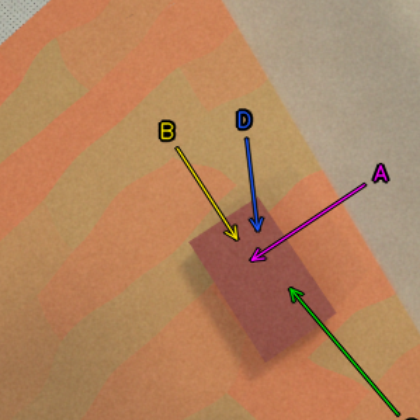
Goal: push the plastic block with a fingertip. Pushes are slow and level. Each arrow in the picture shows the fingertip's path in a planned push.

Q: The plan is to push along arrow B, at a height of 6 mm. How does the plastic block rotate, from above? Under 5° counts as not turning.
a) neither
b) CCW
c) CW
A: a

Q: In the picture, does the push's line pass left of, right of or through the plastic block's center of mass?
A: Through it

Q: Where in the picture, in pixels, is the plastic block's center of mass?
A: [263, 278]

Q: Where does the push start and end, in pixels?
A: From [177, 148] to [236, 238]
